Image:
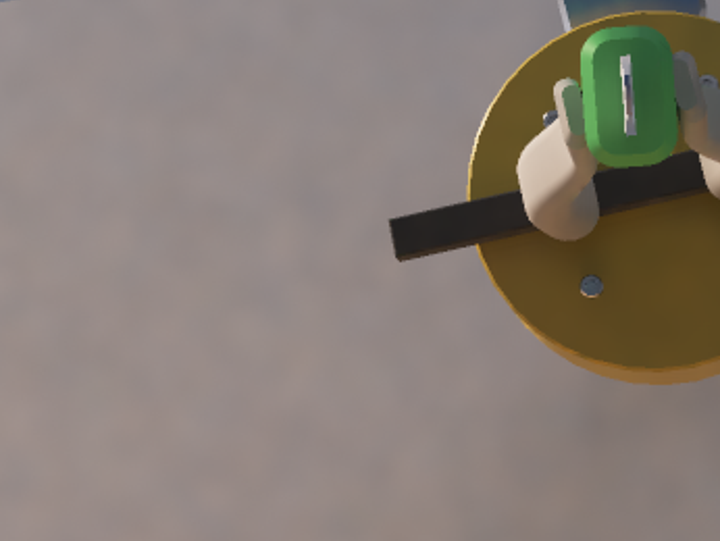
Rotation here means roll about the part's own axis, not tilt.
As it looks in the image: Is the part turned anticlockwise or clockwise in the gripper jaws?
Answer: Clockwise
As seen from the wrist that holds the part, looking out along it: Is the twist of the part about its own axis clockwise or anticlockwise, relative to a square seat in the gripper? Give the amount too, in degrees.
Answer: 9° anticlockwise
